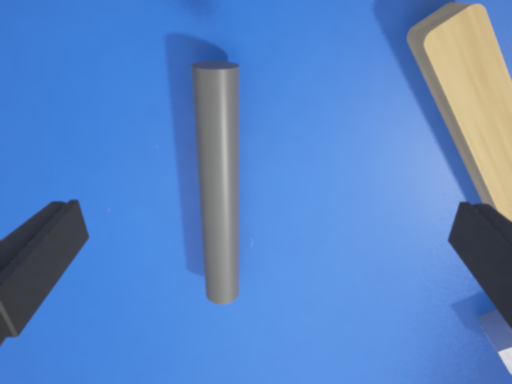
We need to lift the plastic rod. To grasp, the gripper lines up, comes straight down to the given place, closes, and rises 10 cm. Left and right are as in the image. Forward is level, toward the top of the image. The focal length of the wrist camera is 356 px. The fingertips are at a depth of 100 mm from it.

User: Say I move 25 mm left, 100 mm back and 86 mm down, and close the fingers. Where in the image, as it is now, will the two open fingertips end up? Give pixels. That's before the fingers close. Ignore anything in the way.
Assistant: (143, 274) and (306, 275)

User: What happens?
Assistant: It's held firmly, and lifts cleanly.

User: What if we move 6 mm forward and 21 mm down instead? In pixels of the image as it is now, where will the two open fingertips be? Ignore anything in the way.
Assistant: (108, 167) and (428, 167)

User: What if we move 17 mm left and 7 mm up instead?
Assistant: (12, 231) and (399, 234)

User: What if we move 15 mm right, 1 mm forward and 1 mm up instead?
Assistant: (133, 218) and (510, 221)

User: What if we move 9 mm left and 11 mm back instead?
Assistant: (63, 249) and (409, 252)
